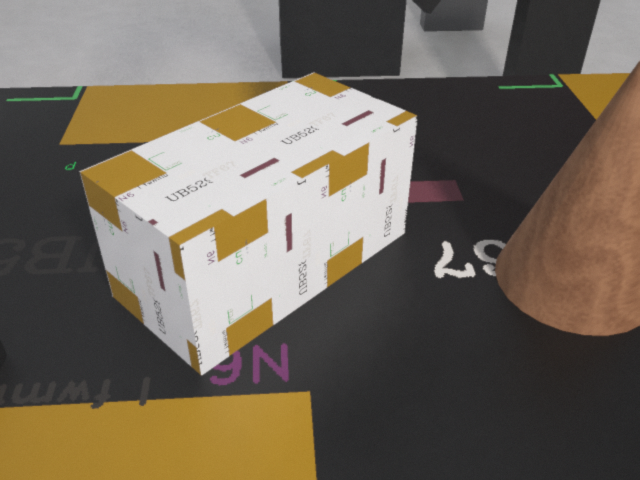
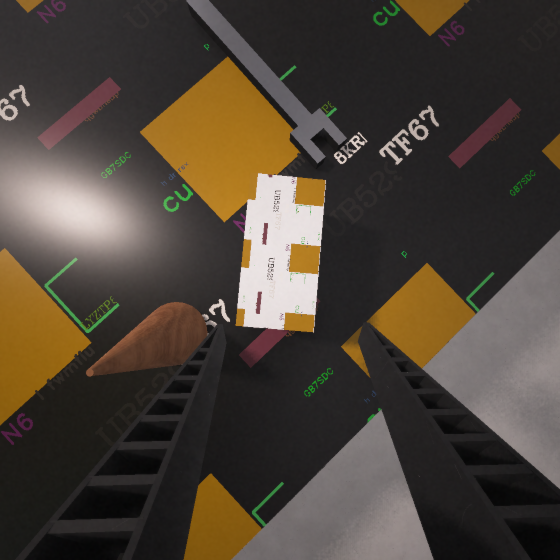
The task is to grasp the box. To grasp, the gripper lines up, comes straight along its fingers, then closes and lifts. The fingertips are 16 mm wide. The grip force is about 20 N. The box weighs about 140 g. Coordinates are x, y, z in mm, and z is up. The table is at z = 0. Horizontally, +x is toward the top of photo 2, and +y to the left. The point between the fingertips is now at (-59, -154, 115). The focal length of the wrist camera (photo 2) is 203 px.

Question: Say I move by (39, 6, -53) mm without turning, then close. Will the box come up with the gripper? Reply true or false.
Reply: true
